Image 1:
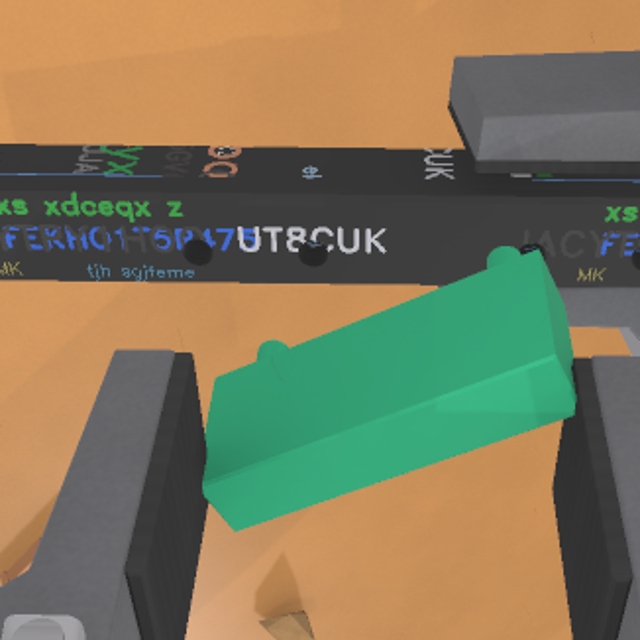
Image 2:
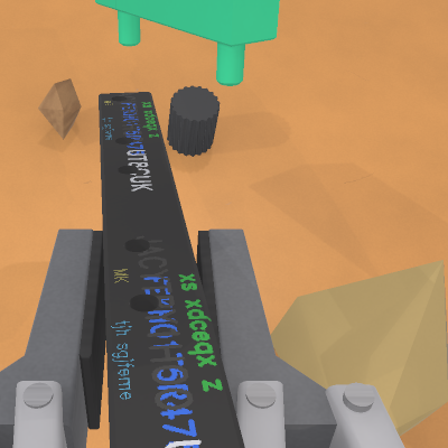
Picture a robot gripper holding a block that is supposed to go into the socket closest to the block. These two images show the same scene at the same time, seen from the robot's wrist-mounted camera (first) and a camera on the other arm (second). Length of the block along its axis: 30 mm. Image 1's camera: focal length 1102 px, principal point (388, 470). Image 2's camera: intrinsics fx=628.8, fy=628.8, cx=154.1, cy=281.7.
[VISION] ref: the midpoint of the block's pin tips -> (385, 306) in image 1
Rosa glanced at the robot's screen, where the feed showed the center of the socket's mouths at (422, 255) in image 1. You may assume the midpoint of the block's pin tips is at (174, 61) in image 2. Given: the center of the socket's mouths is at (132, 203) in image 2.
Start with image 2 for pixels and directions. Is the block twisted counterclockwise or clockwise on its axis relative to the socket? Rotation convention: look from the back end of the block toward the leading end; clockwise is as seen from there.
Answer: counterclockwise
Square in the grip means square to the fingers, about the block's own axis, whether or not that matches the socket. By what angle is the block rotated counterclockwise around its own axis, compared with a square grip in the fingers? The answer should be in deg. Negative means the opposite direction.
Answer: 27
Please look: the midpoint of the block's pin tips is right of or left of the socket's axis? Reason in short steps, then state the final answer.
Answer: Leading end at (174, 61), socket at (132, 203)
Gap along the axis ≈ 27.8 mm
Pushed straight in, it lands at (174, 189)
Its miss has a component of 42.1 px right
Scale that way ≈ 4.55 px/mm
Offset = 42.1 / 4.55 = 9.3 mm
Final answer: right
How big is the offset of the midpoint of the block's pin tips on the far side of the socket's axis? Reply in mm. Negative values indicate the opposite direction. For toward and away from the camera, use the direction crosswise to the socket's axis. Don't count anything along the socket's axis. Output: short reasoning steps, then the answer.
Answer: Image 2: leading end at (174, 61), socket at (132, 203)
Image 1: leading end at (385, 306), socket at (422, 255)
Let g be the gap along the axis, d the offset away from image 2's camera, and s the offset to the right in image 2
s ≈ 9.3 mm
In image 2 it looks 27.8 mm out along the axis: 0.9 g + 0.44 d - 0.02 s = 27.8
In image 1 it looks -5.4 mm across the axis (right is positive): -0.99 d + 0.13 s = -5.4
Solving: g = 27.8 mm, d = 6.7 mm
Final answer: 6.7
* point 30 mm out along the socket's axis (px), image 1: (425, 370)
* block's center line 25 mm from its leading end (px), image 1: (383, 425)
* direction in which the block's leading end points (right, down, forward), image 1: [0.01, -0.70, 0.72]
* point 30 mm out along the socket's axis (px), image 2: (126, 60)
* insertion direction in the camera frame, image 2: [0.01, 0.83, 0.55]
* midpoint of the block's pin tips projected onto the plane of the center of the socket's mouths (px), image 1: (386, 202)
